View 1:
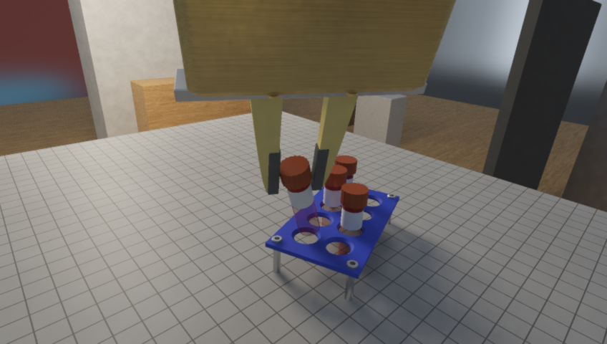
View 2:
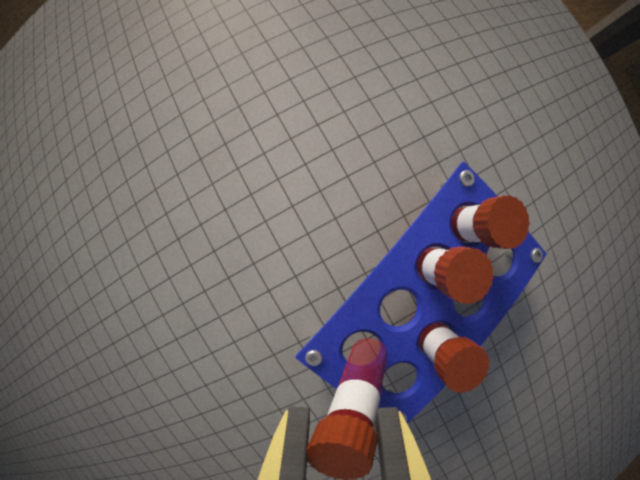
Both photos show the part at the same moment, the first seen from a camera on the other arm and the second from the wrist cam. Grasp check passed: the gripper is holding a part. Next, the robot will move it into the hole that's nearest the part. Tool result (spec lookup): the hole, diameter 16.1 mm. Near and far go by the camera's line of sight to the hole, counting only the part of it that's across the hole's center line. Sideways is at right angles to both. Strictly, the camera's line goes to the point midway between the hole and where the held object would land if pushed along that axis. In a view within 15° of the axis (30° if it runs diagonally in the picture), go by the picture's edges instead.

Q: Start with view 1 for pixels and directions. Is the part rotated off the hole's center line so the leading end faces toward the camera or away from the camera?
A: Away
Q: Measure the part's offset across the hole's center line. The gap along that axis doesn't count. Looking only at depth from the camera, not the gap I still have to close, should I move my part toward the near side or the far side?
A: Toward the near side.
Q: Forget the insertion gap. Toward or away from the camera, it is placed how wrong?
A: Too far away from the camera
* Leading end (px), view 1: (309, 228)
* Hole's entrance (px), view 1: (306, 235)
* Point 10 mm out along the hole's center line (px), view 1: (306, 222)
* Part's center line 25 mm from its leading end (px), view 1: (302, 202)
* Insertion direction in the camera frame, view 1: [-0.04, 0.91, 0.40]
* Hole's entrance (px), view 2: (362, 351)
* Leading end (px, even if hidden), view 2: (369, 351)
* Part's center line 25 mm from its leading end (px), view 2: (358, 392)
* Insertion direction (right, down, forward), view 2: [-0.01, -0.01, 1.00]
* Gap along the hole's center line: 4.2 mm
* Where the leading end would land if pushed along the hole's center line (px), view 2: (368, 348)
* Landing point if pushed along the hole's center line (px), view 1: (309, 233)
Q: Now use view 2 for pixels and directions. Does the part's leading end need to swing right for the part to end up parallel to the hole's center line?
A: No
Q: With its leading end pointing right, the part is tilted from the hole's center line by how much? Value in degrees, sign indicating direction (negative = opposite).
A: 20
